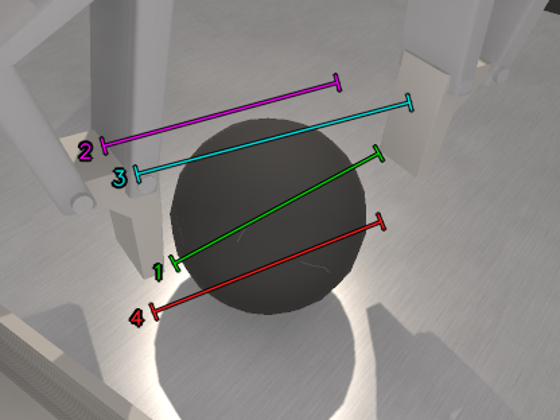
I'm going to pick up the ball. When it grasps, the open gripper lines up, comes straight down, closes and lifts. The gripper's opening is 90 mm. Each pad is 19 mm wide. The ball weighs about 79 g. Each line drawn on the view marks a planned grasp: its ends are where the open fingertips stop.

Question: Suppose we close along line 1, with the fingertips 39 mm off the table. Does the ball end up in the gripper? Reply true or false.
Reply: true
